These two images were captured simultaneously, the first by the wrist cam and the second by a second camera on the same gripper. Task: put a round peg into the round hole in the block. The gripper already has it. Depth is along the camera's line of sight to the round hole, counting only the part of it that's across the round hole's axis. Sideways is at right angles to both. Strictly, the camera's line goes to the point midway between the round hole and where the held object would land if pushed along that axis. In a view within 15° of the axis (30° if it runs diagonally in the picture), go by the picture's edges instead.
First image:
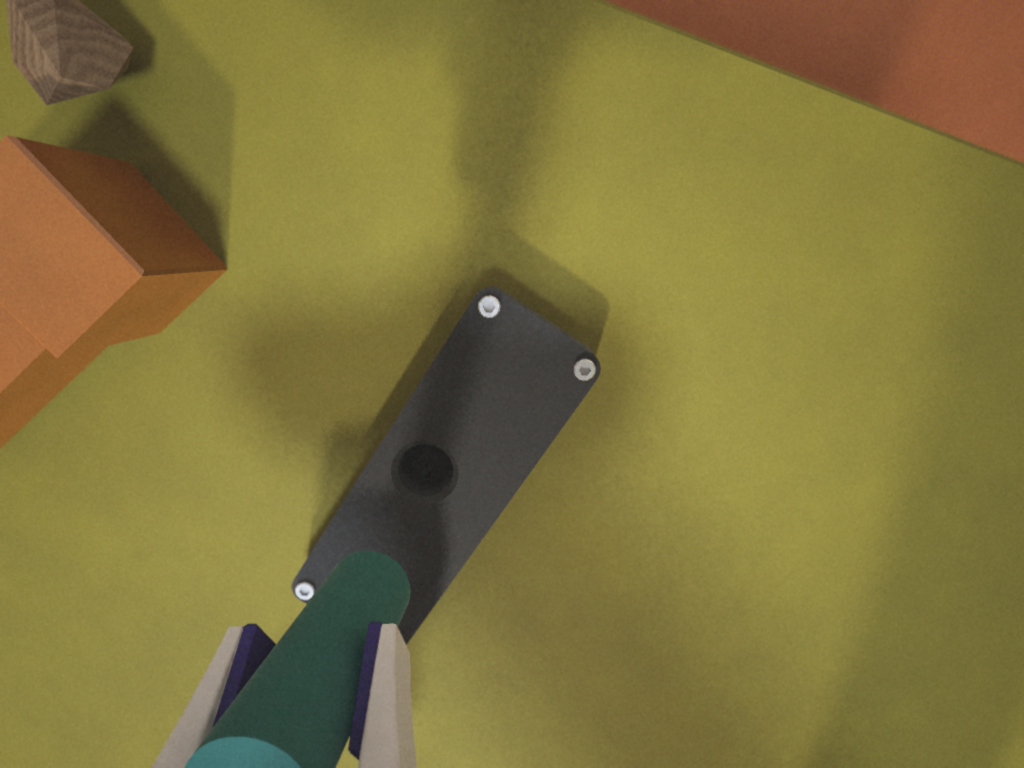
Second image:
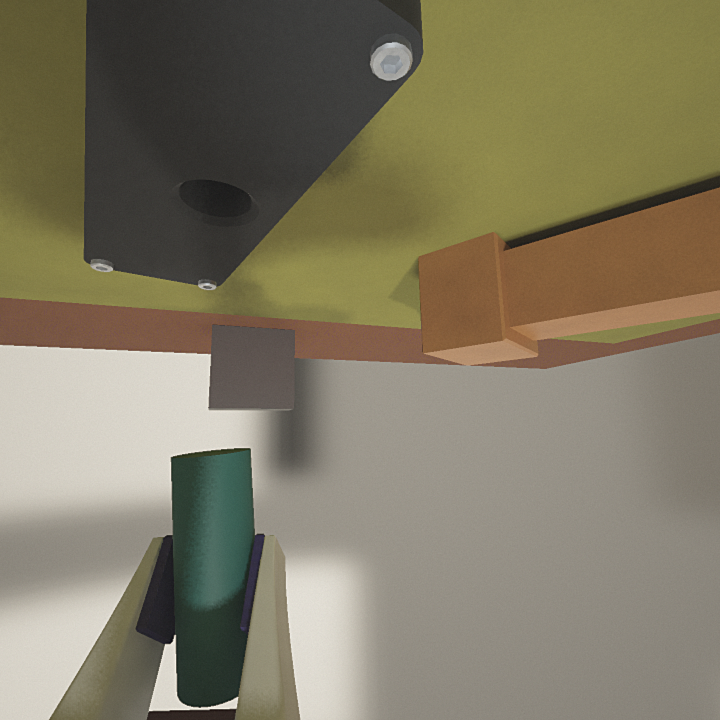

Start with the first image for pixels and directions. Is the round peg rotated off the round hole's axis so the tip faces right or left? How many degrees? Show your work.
Tip at (369, 588)
30 mm back along its center line: (312, 686)
If it were straight, that would be at (324, 696)
The difference has a component of 15.0 px left
At about 6.04 px/mm, that's 15.0 / 6.04 = 2.5 mm
Its back end leans asin(2.5 / 30) = 5° that way, so its tip points right
Final answer: 5 degrees right
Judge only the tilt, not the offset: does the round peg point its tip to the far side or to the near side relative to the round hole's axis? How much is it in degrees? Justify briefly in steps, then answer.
Tip at (369, 588)
30 mm back along its center line: (312, 686)
If it were straight, that would be at (324, 696)
The difference has a component of 4.7 px to the near side
At about 4.99 px/mm, that's 4.7 / 4.99 = 0.9 mm
Its back end leans asin(0.9 / 30) = 2° that way, so its tip points to the far side
Final answer: 2 degrees to the far side
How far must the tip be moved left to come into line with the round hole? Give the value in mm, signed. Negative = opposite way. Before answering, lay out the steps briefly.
Tip at (369, 588), round hole at (424, 472)
Gap along the axis ≈ 65.1 mm
Pushed straight in, it lands at (419, 472)
Its miss has a component of 5.4 px left
Scale that way ≈ 3.0 px/mm
Offset = 5.4 / 3.0 = 1.8 mm
Final answer: -1.8
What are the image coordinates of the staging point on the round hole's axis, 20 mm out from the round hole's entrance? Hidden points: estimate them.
(414, 499)
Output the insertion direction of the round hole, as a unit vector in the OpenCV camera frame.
[0.00, -0.24, 0.97]
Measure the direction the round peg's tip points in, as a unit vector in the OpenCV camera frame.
[0.07, -0.18, 0.98]
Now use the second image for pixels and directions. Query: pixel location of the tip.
(212, 452)
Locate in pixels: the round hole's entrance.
(216, 205)
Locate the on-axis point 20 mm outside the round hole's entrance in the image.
(212, 275)
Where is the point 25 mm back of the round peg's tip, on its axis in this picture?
(216, 561)
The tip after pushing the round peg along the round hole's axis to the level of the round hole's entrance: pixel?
(223, 205)
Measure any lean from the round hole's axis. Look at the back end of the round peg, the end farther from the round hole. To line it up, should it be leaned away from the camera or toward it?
Toward it
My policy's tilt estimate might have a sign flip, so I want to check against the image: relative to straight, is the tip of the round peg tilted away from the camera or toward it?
The tip is tilted toward the camera.
